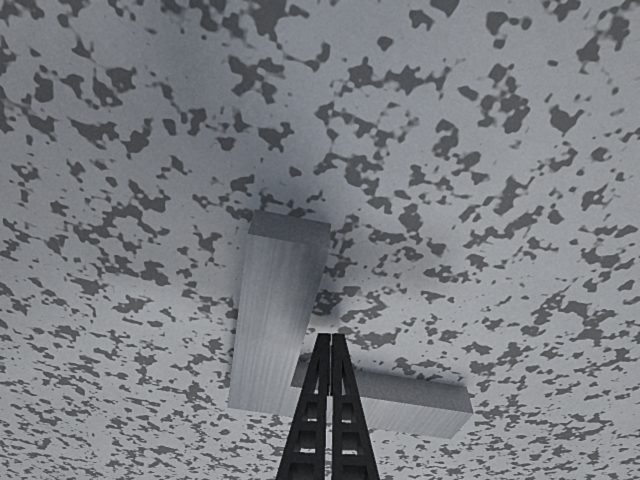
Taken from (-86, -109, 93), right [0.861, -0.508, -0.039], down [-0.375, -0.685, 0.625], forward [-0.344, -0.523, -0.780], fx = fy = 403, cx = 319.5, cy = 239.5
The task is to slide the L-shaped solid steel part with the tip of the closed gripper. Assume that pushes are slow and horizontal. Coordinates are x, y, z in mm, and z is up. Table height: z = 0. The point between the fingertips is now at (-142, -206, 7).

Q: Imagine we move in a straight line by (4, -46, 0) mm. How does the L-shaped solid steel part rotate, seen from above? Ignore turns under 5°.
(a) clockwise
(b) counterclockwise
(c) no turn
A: a
